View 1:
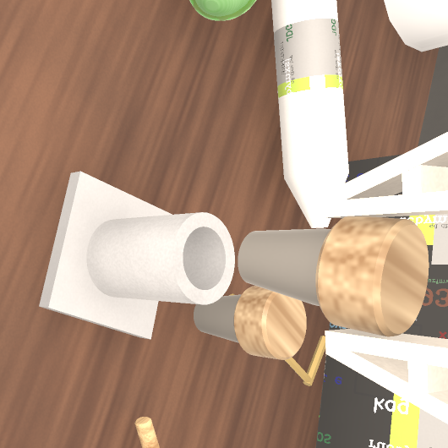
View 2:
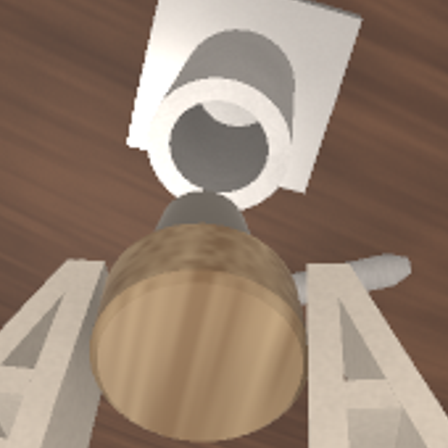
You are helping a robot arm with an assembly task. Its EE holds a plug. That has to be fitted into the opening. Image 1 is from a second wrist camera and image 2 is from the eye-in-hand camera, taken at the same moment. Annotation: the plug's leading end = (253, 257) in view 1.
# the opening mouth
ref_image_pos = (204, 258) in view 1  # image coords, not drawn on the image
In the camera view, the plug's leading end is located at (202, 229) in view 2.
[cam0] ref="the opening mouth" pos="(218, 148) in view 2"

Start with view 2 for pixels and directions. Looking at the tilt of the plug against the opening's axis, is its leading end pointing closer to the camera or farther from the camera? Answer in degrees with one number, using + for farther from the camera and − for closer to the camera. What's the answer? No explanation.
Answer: +6.0
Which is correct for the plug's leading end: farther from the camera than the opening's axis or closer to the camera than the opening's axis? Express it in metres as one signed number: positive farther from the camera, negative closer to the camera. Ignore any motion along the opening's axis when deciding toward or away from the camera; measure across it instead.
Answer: +0.0050
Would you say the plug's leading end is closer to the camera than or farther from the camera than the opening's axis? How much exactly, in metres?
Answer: farther, 0.0050 m
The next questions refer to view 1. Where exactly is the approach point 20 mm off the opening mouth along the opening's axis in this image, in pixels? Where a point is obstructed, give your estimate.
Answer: (268, 258)
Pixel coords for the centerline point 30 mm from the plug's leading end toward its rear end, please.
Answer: (385, 276)
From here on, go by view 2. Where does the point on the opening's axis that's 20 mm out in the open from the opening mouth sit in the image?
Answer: (202, 201)
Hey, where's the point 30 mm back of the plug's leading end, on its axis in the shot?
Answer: (200, 348)
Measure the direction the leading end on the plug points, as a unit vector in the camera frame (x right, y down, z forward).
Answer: [-0.13, -0.30, 0.94]
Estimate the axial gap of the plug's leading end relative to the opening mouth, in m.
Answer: 0.0194 m
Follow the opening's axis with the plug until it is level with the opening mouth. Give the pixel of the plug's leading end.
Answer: (218, 174)
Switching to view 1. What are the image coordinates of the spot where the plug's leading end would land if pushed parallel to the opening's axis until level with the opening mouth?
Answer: (192, 257)
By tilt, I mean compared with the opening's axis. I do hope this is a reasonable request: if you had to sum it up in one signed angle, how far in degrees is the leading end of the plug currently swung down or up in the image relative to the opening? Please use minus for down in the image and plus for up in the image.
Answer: +7.5°
